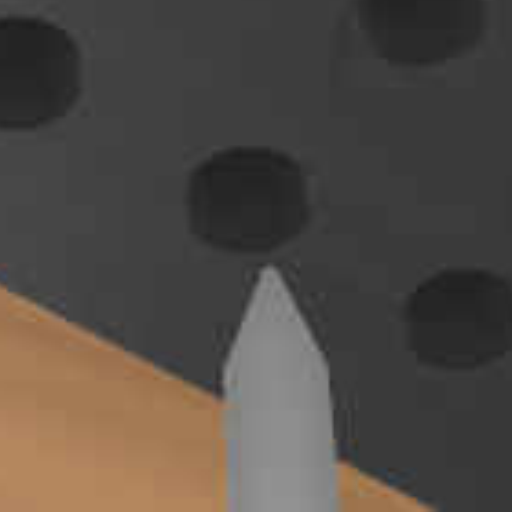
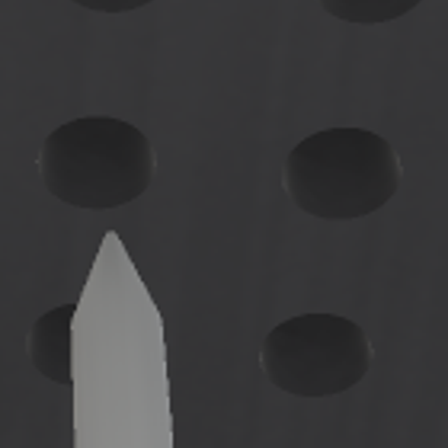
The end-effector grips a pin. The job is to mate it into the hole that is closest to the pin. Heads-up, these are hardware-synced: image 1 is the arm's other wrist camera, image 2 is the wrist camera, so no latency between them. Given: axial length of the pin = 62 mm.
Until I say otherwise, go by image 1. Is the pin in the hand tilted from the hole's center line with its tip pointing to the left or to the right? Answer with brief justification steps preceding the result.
Tip at (269, 272)
10 mm back along its center line: (280, 453)
If it were straight, that would be at (295, 464)
The difference has a component of 13.3 px to the left
At about 27.26 px/mm, that's 13.3 / 27.26 = 0.5 mm
Its back end leans asin(0.5 / 10) = 3° that way, so its tip points to the right
Answer: right
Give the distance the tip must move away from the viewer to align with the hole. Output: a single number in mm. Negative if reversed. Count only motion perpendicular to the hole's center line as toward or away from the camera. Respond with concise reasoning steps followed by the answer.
Image 1: tip at (269, 272), hole at (247, 201)
Image 2: tip at (111, 237), hole at (96, 163)
Let g be the gap along the axis, d the offset away from image 1's camera, and s the offset to the right in image 1
s ≈ 0.5 mm
In image 1 it looks 2.9 mm out along the axis: 0.65 g + 0.76 d = 2.9
In image 2 it looks 0.6 mm across the axis (right is positive): -0.78 d + 0.62 s = 0.6
Solving: g = 4.9 mm, d = -0.4 mm
Answer: 0.4
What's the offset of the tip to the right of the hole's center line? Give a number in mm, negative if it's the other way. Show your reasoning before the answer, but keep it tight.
Tip at (269, 272), hole at (247, 201)
Gap along the axis ≈ 4.7 mm
Pushed straight in, it lands at (259, 194)
Its miss has a component of 12.7 px to the right
Scale that way ≈ 23.53 px/mm
Offset = 12.7 / 23.53 = 0.5 mm
Answer: 0.5
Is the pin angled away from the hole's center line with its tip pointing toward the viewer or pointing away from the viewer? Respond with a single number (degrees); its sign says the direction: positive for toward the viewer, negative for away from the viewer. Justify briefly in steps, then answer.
Tip at (269, 272)
10 mm back along its center line: (280, 453)
If it were straight, that would be at (295, 464)
The difference has a component of 12.3 px toward the viewer
At about 20.29 px/mm, that's 12.3 / 20.29 = 0.6 mm
Its back end leans asin(0.6 / 10) = 3° that way, so its tip points away from the viewer
Answer: -3
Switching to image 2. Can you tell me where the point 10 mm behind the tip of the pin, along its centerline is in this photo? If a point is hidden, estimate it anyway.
(120, 395)
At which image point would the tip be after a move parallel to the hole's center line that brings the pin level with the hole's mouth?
(108, 166)
